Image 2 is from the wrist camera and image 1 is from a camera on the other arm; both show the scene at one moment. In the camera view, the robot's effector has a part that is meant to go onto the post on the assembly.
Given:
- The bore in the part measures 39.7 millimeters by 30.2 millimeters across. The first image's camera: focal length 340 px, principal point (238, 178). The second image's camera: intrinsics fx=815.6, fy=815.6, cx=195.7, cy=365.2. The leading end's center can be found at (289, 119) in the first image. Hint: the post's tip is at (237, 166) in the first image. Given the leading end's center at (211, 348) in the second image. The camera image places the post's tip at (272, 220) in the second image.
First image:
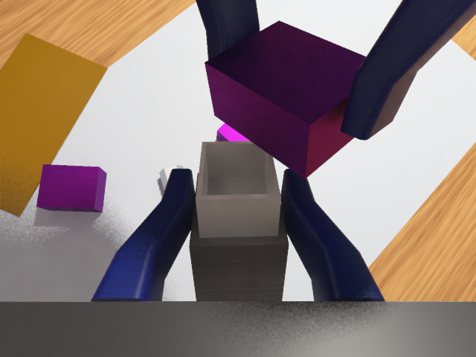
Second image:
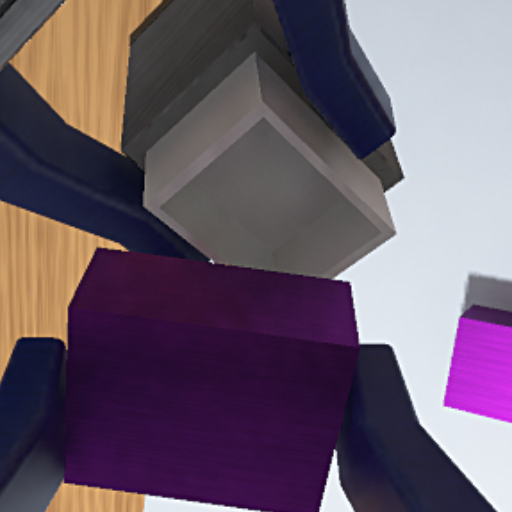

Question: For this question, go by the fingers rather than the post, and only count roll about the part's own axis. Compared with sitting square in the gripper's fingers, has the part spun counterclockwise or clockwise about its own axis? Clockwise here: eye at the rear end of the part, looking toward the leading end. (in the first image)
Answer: clockwise

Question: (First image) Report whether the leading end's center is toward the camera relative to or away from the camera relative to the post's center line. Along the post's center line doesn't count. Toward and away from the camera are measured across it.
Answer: away

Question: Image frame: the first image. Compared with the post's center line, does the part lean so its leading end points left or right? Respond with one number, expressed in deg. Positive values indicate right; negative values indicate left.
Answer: 4

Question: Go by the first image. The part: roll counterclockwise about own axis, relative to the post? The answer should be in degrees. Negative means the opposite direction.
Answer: 40

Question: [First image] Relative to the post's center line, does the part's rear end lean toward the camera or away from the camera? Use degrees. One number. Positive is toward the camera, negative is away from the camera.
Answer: 15

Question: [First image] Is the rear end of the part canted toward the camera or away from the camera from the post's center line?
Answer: toward

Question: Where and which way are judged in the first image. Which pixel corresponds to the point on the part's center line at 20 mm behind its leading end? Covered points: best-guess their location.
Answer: (291, 71)

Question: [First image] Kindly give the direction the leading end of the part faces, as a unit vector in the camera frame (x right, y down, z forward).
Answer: [0.09, 0.63, 0.77]

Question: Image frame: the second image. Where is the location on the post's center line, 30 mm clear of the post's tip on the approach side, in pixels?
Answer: (287, 330)

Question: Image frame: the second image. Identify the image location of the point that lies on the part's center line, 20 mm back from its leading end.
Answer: (202, 410)

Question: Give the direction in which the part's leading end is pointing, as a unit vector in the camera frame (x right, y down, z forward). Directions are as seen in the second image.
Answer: [0.09, -0.52, 0.85]

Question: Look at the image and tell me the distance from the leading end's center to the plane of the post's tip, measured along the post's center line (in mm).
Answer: 18.0 mm

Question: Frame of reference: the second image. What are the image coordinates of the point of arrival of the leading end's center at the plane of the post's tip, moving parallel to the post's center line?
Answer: (209, 285)

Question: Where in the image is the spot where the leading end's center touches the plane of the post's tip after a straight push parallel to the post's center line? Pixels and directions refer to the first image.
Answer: (286, 161)

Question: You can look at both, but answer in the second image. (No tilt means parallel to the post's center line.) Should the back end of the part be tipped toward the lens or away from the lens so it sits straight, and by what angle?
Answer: Away from the lens, 14°

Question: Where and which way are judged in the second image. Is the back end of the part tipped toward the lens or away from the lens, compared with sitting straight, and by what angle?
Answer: Toward the lens, 14°
